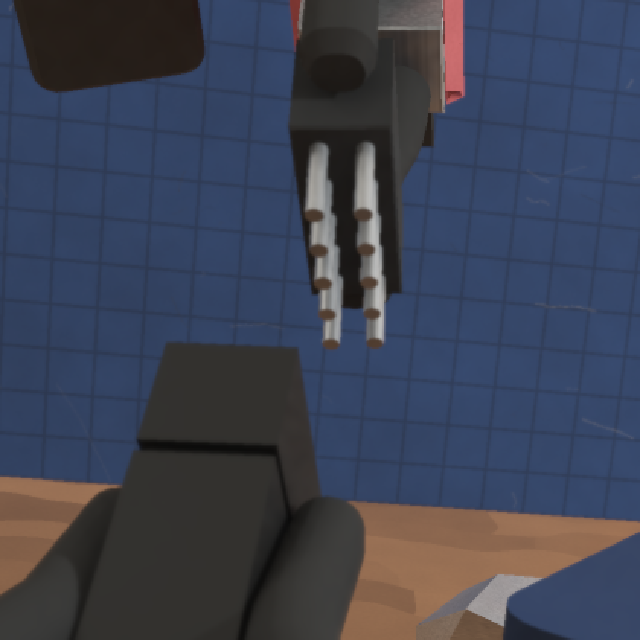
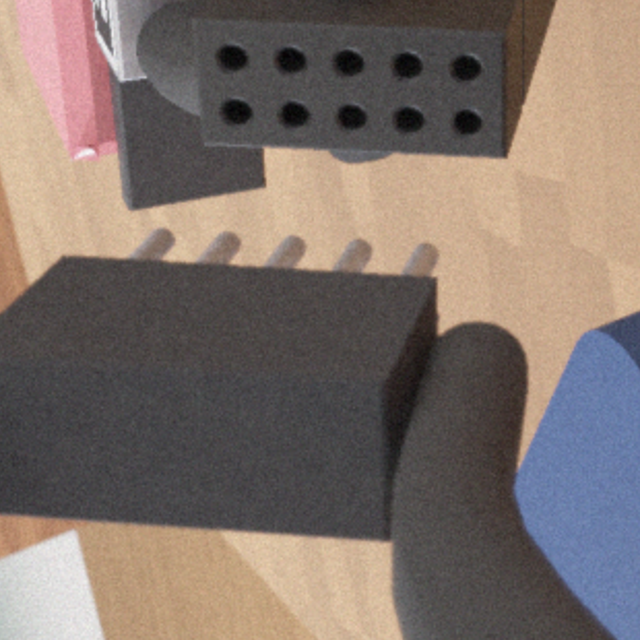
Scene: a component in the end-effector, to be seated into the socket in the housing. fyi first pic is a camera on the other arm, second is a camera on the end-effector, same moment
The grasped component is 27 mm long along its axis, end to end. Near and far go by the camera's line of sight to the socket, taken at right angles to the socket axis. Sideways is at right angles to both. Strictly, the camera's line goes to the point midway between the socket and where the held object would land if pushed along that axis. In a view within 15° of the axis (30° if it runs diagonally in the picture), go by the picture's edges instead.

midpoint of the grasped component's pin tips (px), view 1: (346, 283)
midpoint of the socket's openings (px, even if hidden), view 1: (253, 435)
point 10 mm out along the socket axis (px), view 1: (270, 360)
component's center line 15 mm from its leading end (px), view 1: (350, 191)
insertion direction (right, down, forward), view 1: [-0.03, 0.75, -0.66]
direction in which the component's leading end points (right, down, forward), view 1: [0.06, 0.77, -0.64]
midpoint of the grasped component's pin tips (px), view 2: (295, 277)
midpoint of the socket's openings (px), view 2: (350, 91)
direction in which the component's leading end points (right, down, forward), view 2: [0.09, -0.31, 0.95]
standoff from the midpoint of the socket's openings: 22.0 mm
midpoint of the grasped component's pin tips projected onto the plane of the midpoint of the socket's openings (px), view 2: (356, 158)
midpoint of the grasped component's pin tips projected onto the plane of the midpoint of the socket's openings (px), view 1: (317, 439)
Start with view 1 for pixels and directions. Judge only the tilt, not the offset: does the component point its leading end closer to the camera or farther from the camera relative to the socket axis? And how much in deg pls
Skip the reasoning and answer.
0 degrees
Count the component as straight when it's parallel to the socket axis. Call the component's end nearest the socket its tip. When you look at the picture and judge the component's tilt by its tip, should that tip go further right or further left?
The tip should go further left.
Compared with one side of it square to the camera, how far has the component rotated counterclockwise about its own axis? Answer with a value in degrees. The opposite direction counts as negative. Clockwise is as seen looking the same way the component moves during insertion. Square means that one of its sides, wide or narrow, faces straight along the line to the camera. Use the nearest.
-6
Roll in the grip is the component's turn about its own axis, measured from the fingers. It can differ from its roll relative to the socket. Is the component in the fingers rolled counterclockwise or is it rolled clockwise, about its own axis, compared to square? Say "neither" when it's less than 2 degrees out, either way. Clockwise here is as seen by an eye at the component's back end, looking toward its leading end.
neither
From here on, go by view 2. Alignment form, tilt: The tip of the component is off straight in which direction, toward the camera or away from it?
The tip is off straight by 4° away from the camera.
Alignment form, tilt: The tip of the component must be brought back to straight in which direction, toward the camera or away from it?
The tip must be brought back 4° toward the camera.
